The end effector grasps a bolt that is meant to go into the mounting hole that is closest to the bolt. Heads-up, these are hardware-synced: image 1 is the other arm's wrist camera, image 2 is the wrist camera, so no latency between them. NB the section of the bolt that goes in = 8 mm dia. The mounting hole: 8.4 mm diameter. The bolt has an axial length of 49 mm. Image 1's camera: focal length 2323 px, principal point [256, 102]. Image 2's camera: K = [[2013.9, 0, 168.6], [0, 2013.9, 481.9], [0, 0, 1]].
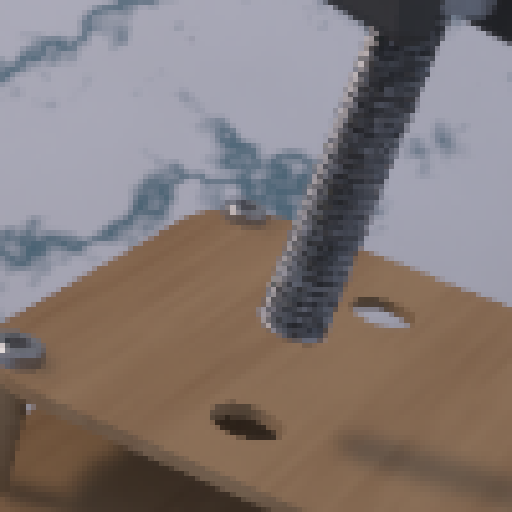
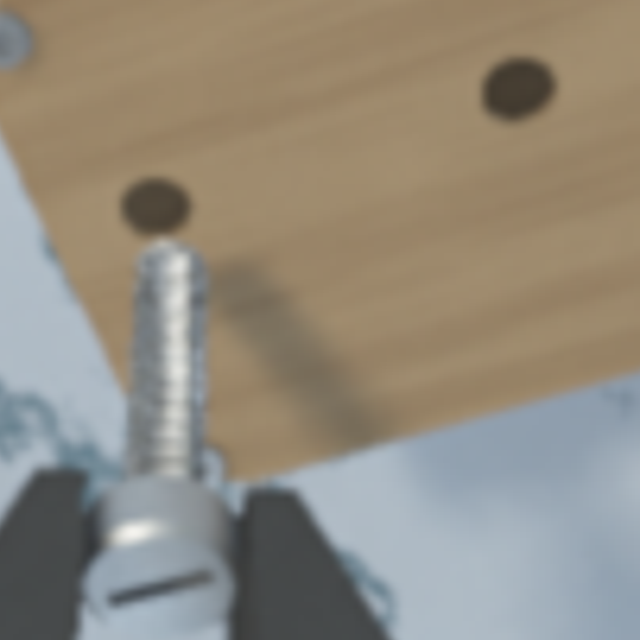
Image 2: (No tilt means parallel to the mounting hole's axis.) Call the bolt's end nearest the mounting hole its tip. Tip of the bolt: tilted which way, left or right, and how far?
2° to the left

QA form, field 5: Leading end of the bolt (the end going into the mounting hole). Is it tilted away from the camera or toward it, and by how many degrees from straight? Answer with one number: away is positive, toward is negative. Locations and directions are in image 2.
-6°

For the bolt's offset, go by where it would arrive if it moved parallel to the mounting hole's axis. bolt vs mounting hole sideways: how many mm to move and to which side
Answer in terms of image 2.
2.3 mm, left
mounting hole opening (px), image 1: [246, 421]
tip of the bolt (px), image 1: [291, 326]
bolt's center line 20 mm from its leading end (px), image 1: [353, 167]
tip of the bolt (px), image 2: [170, 269]
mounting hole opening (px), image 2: [156, 209]
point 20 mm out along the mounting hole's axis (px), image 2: [146, 300]
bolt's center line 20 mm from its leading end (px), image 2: [166, 385]
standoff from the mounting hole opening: 11.9 mm
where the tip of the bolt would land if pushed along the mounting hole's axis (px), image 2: [175, 216]
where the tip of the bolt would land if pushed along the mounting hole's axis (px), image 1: [265, 422]

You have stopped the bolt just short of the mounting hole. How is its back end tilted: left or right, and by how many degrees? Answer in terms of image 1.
Right, 6°

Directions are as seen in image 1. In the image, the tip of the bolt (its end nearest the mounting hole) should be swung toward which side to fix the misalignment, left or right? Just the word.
right

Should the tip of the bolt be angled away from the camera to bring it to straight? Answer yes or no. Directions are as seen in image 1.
no

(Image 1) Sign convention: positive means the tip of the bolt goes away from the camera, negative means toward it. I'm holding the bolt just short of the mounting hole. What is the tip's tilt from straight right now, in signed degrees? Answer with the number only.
3
